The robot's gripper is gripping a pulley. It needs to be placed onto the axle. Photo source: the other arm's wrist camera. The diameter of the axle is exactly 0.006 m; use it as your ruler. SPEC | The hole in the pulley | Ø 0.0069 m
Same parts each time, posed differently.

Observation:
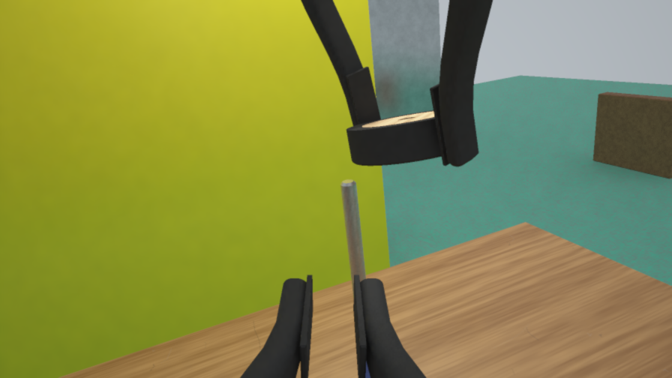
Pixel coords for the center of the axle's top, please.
(347, 181)

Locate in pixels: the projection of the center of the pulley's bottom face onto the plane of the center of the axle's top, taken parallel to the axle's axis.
(412, 164)

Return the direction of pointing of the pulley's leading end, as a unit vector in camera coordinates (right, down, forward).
[0.18, 0.96, 0.19]

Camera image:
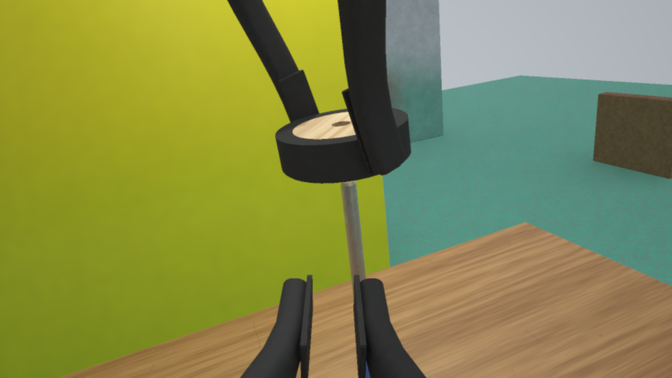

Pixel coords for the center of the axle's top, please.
(347, 181)

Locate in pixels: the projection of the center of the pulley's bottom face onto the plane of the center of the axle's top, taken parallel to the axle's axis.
(348, 181)

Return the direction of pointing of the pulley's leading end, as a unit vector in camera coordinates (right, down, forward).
[0.15, 0.92, 0.37]

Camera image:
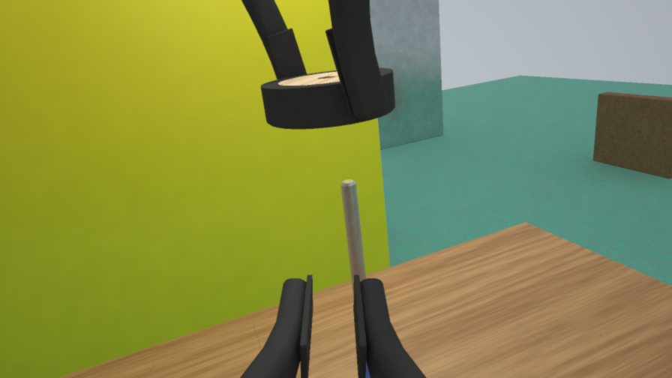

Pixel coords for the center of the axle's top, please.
(347, 181)

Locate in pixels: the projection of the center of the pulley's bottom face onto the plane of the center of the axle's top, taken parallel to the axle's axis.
(338, 177)

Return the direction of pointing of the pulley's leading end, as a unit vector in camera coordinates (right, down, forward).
[0.11, 0.94, 0.33]

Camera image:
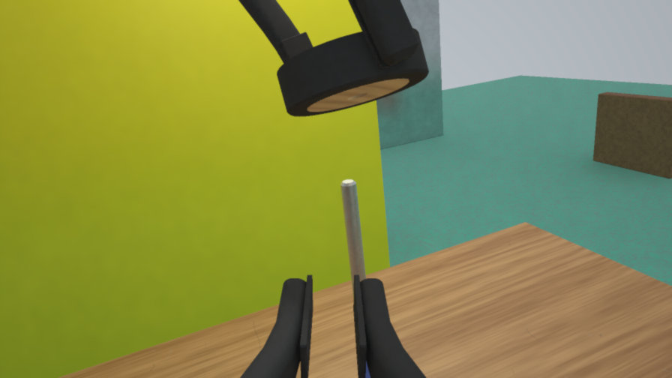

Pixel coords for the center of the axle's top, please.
(347, 181)

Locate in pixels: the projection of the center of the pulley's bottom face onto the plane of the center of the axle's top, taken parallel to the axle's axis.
(366, 188)

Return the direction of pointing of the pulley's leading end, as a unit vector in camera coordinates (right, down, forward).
[0.26, 0.96, 0.03]

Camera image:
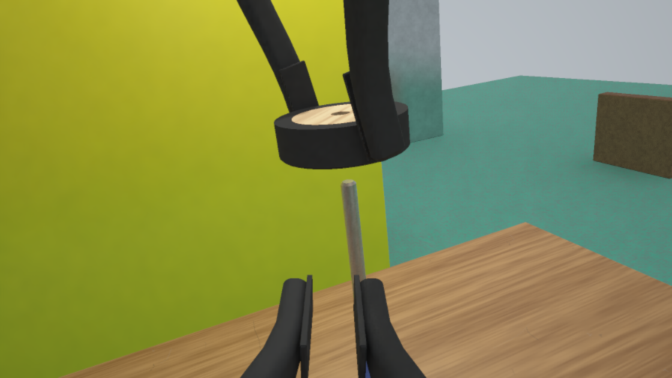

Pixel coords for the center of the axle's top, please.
(347, 181)

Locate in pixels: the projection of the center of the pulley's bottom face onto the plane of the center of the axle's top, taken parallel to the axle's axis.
(347, 181)

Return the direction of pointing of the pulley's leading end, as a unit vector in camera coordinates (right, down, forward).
[0.11, 0.94, 0.33]

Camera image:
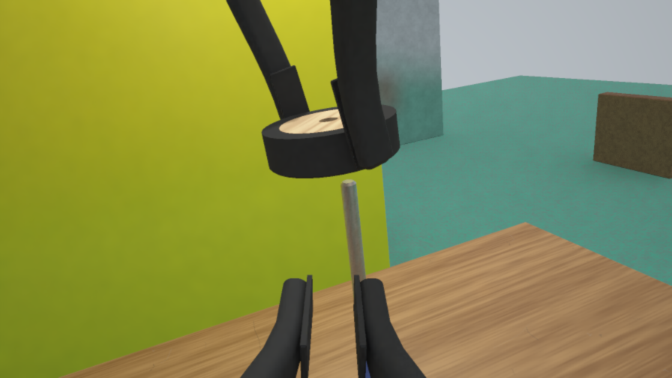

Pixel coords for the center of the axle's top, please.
(347, 181)

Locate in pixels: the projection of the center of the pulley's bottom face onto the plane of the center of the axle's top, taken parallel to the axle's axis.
(337, 184)

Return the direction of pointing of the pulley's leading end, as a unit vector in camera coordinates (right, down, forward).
[0.16, 0.93, 0.33]

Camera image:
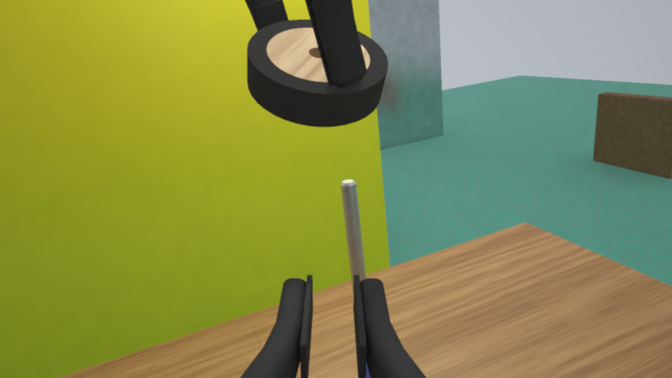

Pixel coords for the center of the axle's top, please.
(347, 181)

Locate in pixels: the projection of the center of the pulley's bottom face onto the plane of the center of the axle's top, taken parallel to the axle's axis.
(326, 179)

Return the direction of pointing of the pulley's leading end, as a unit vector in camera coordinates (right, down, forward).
[-0.13, 0.69, 0.71]

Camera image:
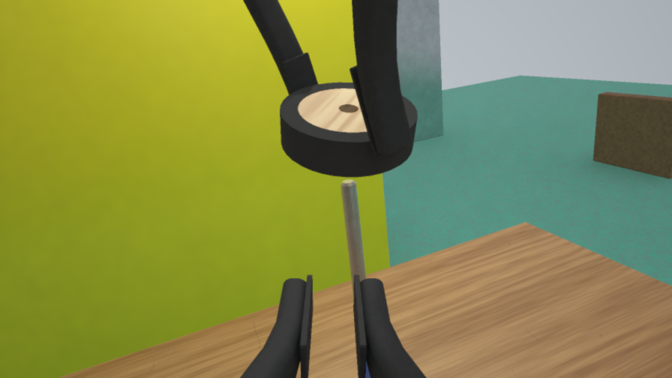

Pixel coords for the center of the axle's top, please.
(347, 181)

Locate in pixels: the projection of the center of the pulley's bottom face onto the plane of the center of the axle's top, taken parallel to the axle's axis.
(350, 180)

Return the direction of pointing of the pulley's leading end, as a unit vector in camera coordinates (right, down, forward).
[-0.03, 0.82, 0.57]
